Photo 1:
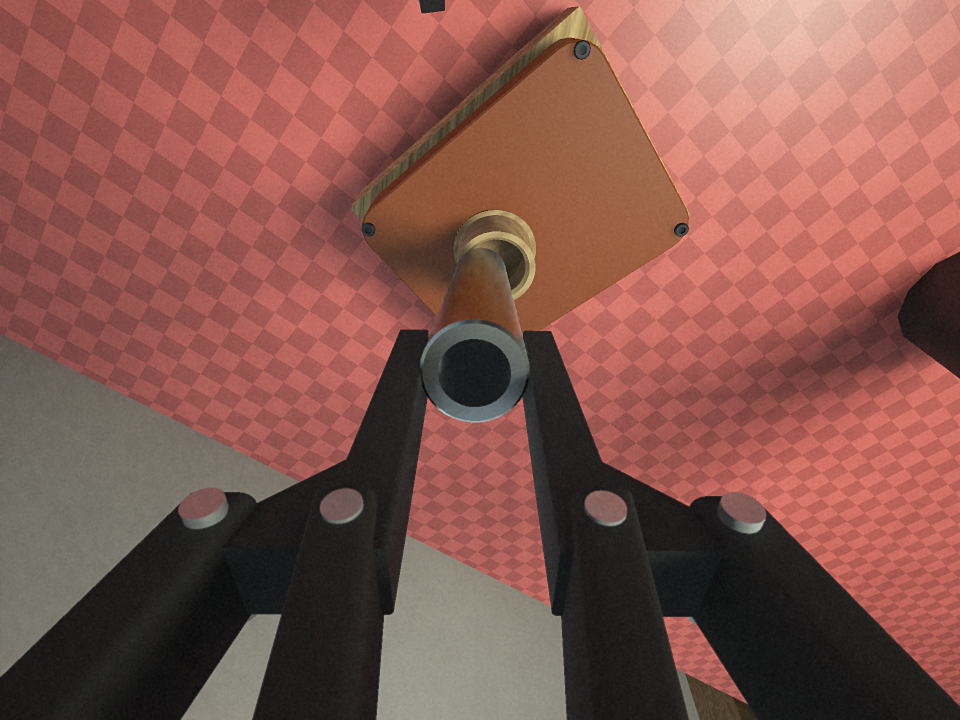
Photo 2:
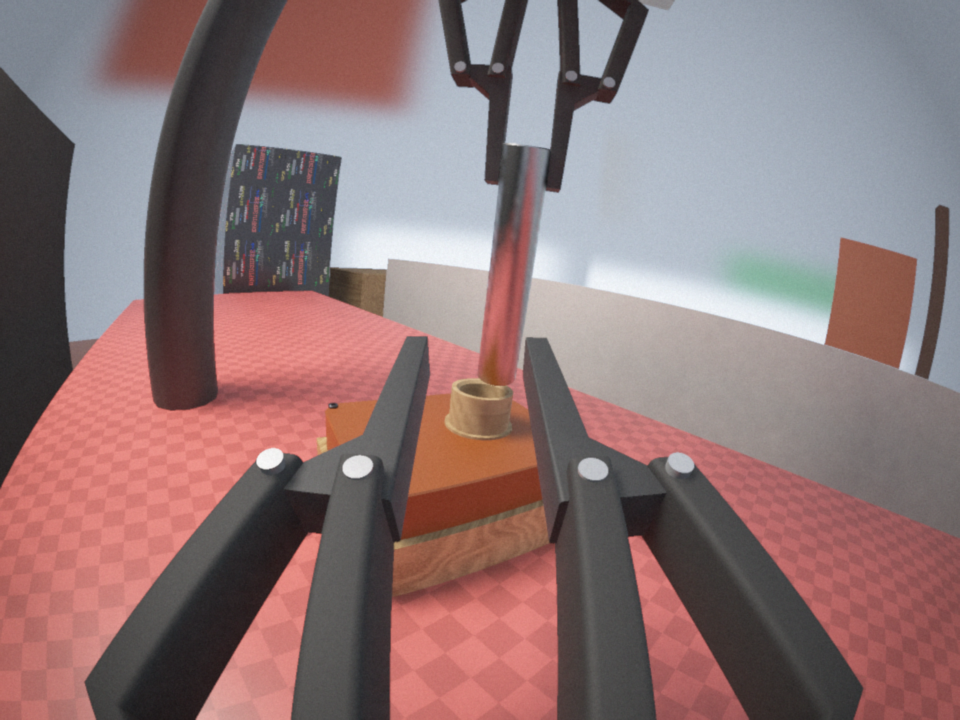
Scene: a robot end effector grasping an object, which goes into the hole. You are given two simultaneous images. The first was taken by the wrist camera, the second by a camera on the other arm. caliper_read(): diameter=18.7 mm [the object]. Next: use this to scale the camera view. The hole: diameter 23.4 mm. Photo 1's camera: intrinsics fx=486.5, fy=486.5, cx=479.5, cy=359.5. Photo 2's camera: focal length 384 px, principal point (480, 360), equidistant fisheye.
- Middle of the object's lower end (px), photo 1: (481, 273)
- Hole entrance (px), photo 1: (496, 269)
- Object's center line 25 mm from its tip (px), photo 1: (480, 285)
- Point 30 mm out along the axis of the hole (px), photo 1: (498, 306)
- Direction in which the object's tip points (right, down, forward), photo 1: [0.01, -0.33, 0.94]
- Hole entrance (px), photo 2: (482, 388)
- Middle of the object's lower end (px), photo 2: (496, 375)
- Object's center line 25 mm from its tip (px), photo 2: (503, 328)
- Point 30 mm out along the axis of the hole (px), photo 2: (490, 329)
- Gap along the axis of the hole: 0.86 cm
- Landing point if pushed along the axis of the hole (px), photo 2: (494, 391)
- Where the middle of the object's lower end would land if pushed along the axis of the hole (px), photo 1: (480, 263)
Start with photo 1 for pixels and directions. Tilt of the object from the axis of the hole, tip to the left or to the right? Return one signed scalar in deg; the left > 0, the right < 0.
0
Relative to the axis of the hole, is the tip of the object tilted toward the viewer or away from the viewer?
Away
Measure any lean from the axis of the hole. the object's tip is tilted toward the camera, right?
no
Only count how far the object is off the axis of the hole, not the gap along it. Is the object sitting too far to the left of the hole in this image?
Yes
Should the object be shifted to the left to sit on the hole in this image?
No
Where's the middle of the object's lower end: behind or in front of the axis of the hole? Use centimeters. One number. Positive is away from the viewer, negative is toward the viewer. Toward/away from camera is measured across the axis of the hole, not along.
-0.28
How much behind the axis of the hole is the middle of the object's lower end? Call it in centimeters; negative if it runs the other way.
-0.28
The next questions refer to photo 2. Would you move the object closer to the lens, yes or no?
No
